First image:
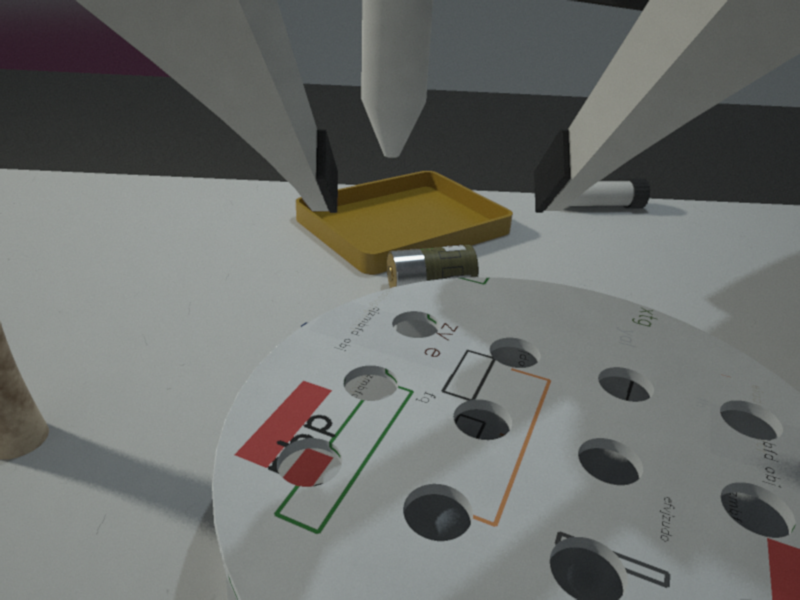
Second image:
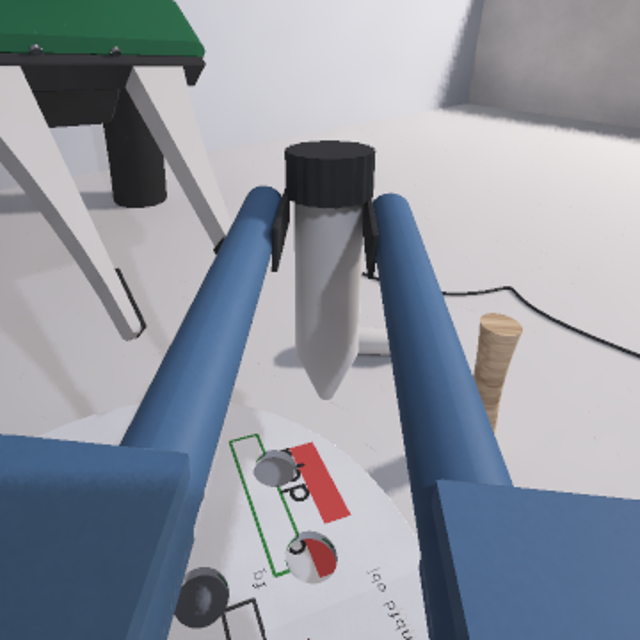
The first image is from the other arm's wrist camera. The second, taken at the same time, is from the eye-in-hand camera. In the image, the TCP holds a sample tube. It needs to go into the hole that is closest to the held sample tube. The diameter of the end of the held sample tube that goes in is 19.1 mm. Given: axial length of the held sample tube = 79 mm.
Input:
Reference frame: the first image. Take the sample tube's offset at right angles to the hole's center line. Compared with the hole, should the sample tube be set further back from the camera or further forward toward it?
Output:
Further forward
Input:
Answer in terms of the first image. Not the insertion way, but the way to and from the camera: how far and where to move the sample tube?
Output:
5 mm closer to the camera
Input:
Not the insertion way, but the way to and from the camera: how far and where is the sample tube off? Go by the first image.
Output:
5 mm too far from the camera
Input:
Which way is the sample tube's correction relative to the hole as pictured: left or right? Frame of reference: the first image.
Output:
Left
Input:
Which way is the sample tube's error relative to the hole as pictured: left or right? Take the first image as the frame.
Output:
Right
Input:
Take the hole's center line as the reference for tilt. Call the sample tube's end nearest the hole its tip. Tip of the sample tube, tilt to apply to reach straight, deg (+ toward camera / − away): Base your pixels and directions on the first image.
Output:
3°
